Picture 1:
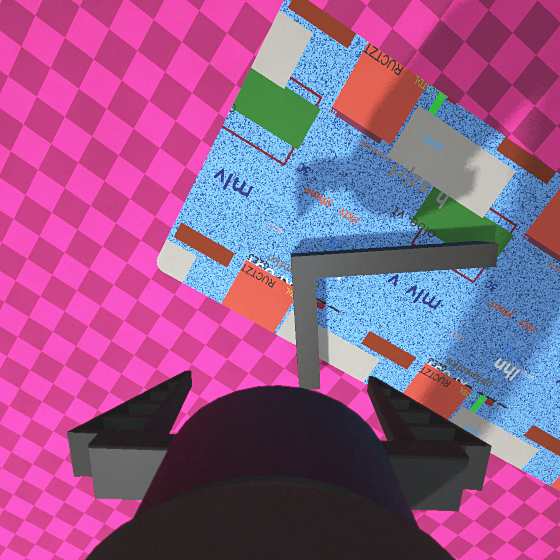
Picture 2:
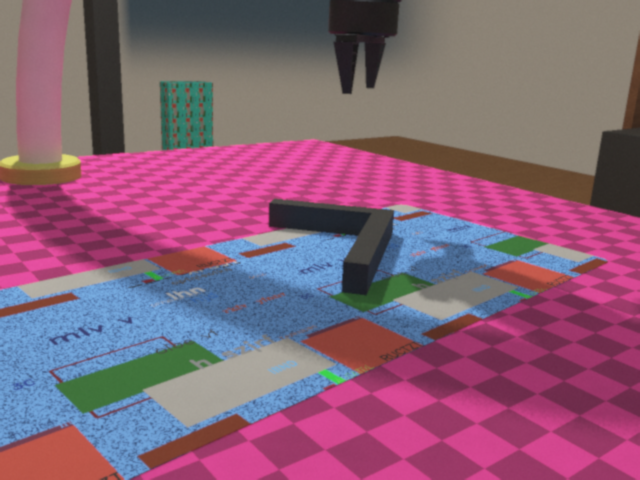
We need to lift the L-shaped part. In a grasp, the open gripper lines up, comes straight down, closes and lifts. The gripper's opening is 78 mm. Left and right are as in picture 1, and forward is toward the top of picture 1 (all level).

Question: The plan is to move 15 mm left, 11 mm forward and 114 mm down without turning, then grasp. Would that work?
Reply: No
